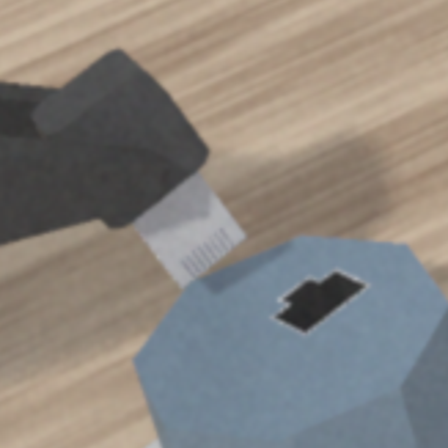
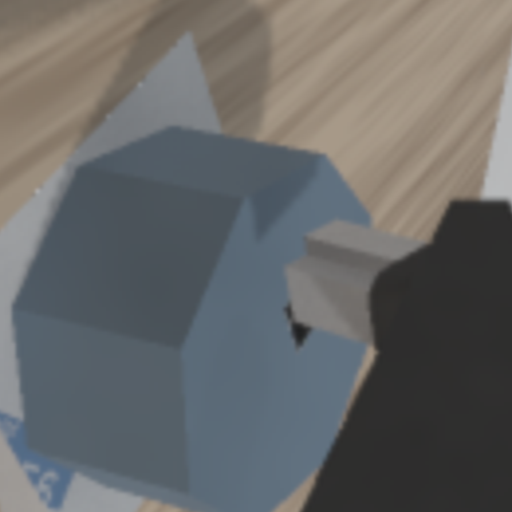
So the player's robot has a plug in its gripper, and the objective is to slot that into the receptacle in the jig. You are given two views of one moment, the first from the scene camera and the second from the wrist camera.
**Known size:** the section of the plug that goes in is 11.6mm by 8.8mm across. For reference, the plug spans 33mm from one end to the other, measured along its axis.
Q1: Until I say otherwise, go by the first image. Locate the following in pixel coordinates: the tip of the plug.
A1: [207, 255]
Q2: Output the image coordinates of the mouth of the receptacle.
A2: [320, 301]
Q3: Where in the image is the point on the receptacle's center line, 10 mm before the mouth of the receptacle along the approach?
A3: [304, 246]
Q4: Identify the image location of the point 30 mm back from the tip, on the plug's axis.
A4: [95, 105]
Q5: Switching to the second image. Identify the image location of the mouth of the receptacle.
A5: [314, 295]
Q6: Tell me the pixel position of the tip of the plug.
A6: [325, 272]
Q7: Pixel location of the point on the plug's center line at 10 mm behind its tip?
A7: [392, 291]
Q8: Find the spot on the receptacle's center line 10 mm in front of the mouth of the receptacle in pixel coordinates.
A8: [387, 311]
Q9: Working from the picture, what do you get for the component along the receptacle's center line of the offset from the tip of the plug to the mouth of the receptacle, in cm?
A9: 0.85 cm
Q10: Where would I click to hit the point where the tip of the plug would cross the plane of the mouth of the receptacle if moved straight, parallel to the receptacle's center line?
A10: [259, 258]
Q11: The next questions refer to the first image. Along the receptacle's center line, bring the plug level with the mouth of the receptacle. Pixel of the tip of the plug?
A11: [222, 301]
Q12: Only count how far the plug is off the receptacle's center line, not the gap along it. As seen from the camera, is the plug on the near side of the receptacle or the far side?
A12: far
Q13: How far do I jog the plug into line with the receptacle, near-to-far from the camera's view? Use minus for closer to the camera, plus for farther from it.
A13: -7.8 mm
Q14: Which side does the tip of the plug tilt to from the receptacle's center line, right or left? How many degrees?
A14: right, 17°
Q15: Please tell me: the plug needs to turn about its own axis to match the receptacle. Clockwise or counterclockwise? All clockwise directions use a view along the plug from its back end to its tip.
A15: counterclockwise
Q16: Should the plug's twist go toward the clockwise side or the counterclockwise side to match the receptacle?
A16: counterclockwise
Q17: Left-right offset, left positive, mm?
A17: 13.6 mm
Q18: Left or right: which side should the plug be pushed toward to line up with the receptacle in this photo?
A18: right
